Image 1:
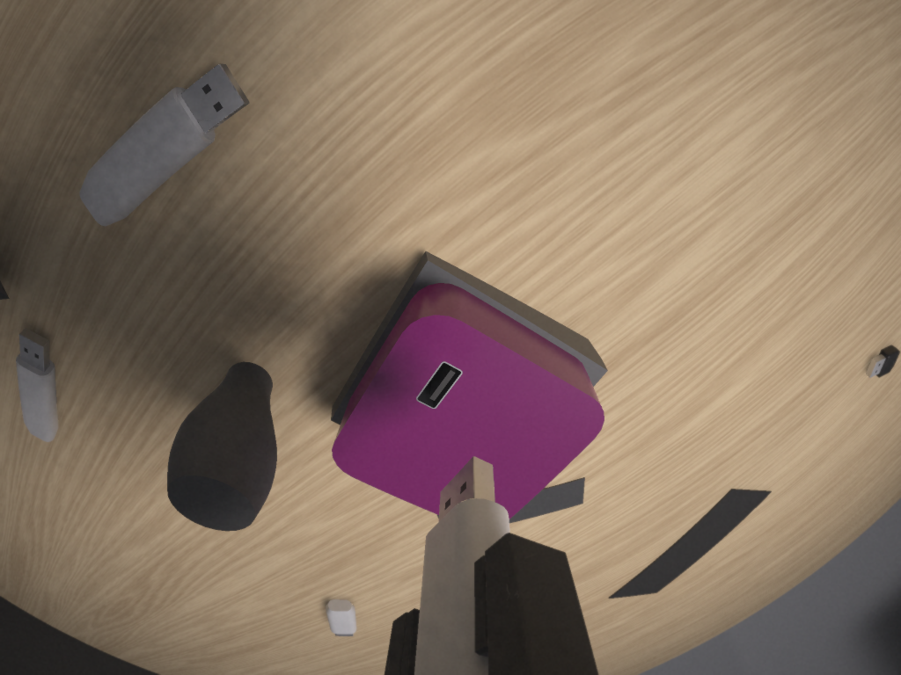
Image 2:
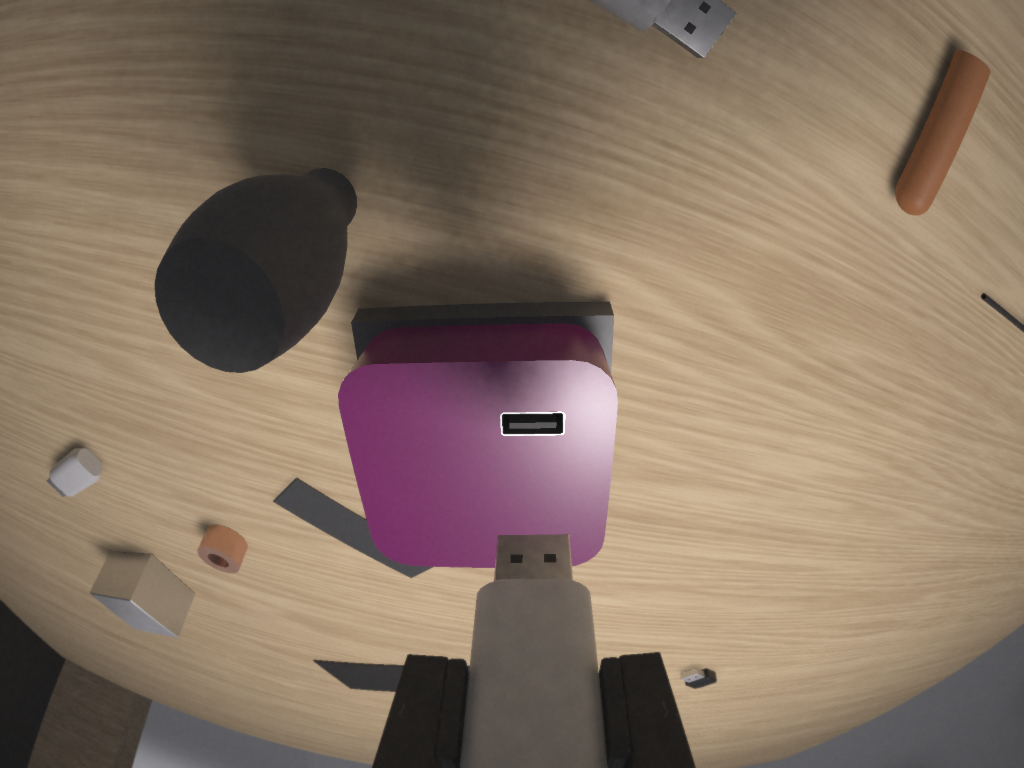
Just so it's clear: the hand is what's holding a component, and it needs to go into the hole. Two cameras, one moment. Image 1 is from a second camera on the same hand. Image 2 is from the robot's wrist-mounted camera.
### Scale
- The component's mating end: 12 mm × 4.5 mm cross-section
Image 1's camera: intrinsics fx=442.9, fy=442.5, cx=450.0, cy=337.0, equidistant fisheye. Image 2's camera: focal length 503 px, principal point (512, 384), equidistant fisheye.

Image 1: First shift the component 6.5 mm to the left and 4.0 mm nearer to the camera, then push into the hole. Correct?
Yes. It's already straight, so go ahead.
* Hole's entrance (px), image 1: (438, 386)
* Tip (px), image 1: (465, 478)
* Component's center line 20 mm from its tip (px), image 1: (465, 564)
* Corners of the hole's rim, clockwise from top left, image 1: (443, 361), (461, 371), (434, 408), (416, 399)
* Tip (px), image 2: (533, 543)
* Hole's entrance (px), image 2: (532, 423)
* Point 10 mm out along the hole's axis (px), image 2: (533, 452)
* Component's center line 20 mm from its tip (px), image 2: (533, 640)
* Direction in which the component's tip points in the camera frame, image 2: [0.03, -0.46, 0.89]
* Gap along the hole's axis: 26.1 mm
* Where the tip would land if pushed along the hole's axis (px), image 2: (532, 454)
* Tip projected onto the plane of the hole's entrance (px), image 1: (465, 400)

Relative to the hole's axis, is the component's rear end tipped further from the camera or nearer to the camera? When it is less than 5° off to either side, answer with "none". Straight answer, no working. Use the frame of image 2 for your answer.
none
